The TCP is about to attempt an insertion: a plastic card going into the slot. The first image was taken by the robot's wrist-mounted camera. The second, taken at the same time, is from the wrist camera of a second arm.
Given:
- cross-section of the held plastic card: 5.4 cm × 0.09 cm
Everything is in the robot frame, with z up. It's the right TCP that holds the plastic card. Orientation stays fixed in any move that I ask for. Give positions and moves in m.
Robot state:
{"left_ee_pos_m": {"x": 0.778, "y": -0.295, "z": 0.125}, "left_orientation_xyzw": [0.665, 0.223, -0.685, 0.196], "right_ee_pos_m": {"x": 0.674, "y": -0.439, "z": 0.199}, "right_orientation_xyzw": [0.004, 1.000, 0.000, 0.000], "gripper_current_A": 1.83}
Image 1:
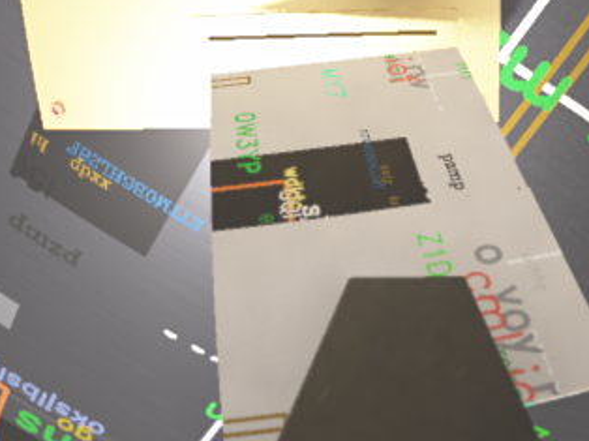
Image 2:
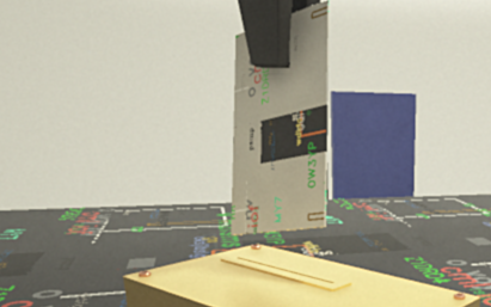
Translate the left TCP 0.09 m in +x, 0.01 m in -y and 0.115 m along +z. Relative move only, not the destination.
{"x": 0.090, "y": -0.010, "z": 0.115}
